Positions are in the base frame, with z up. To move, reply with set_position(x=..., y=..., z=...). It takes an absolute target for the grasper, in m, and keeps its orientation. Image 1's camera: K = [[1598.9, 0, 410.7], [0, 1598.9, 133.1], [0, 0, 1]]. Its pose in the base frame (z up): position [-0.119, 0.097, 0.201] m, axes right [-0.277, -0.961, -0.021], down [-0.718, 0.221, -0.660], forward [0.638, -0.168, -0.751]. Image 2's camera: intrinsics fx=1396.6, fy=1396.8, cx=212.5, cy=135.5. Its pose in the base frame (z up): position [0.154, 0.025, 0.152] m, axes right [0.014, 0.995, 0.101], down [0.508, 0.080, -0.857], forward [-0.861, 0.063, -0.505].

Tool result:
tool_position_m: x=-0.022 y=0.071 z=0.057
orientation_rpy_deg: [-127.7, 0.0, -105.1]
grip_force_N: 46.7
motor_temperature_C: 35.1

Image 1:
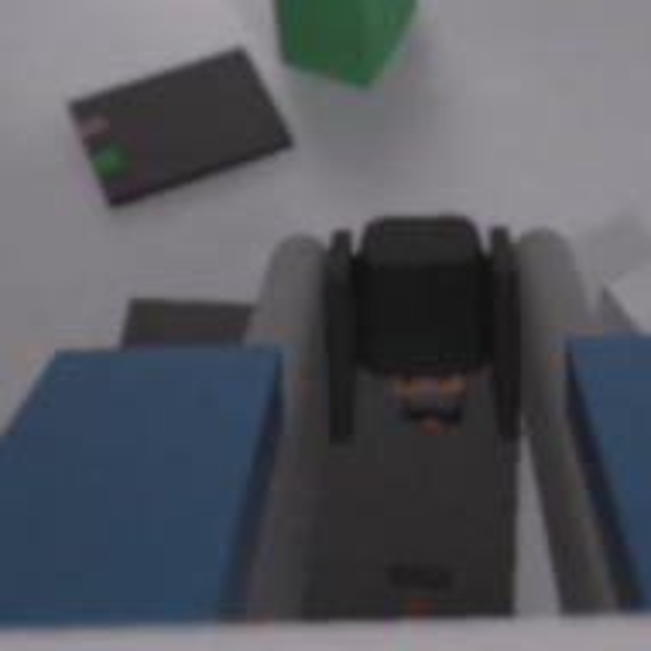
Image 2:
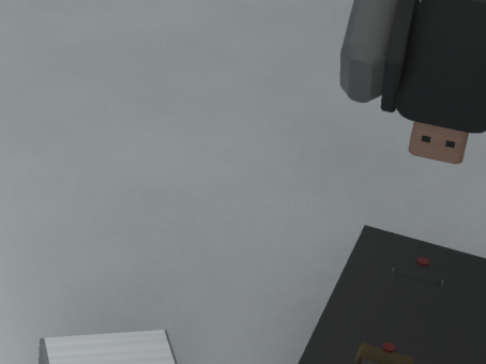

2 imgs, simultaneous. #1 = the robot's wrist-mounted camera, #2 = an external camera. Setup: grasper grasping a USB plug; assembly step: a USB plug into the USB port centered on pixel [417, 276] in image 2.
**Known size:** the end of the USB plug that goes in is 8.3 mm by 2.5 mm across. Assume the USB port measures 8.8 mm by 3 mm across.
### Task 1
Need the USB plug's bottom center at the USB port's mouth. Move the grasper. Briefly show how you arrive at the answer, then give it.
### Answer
Now at x=-0.022 y=0.071 z=0.057
Move by x=-0.008 y=0.004 z=-0.028
x: -0.022 - 0.008 = -0.030
y: 0.071 + 0.004 = 0.075
z: 0.057 - 0.028 = 0.029
So: set_position(x=-0.030, y=0.075, z=0.029)
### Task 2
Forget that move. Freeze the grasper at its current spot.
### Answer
set_position(x=-0.022, y=0.071, z=0.057)
